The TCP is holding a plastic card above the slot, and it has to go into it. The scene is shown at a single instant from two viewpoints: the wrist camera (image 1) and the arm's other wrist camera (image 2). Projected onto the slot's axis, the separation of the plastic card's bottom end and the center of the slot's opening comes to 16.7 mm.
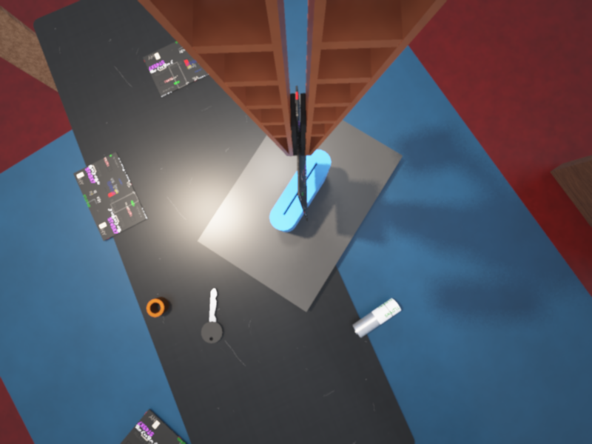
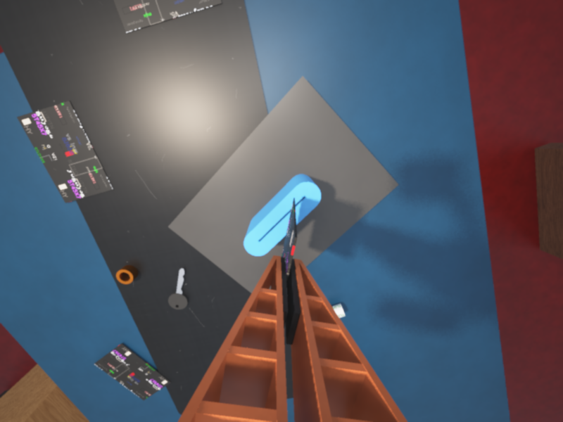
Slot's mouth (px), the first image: x=300, y=188
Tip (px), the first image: x=306, y=188
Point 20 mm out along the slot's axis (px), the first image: x=300, y=183
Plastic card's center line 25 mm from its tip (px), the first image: x=304, y=178
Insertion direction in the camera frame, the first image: [0.02, 0.07, 1.00]
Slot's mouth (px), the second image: x=281, y=219
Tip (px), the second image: x=287, y=232
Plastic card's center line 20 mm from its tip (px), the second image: x=286, y=241
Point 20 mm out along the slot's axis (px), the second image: x=281, y=228
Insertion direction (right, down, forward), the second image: [-0.01, -0.29, 0.96]
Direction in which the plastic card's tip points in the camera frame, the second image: [0.05, -0.23, 0.97]
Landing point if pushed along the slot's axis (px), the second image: x=286, y=224
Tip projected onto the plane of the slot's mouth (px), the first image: x=305, y=192
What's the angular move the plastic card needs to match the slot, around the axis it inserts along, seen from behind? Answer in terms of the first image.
33 degrees clockwise
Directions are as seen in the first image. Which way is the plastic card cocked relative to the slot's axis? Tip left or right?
Right
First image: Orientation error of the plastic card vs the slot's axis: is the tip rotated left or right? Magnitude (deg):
4 degrees right
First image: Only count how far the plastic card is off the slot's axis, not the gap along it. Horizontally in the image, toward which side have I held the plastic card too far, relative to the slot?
The right.
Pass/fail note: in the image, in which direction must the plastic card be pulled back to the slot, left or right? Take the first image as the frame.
Left
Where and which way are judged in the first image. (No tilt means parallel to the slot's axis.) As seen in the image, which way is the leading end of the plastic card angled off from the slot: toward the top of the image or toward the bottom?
bottom
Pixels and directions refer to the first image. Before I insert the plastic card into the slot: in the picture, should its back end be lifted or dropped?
Dropped
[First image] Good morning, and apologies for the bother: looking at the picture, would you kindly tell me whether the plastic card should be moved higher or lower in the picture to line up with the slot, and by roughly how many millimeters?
Higher, by 3 mm
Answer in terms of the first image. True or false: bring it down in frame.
False
